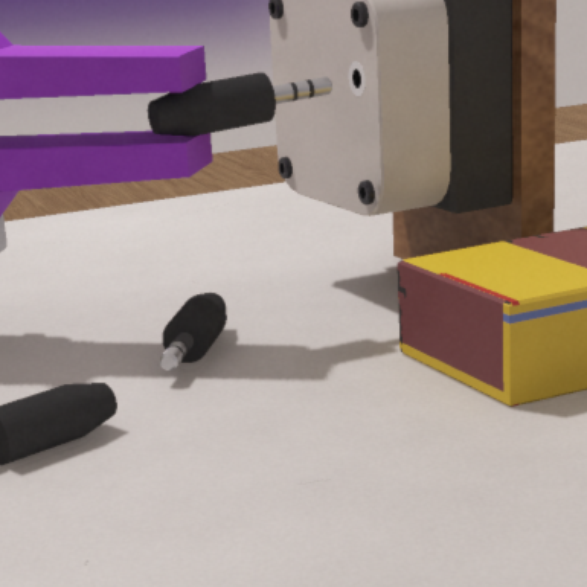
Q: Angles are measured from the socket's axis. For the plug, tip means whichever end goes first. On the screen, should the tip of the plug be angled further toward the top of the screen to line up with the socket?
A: No
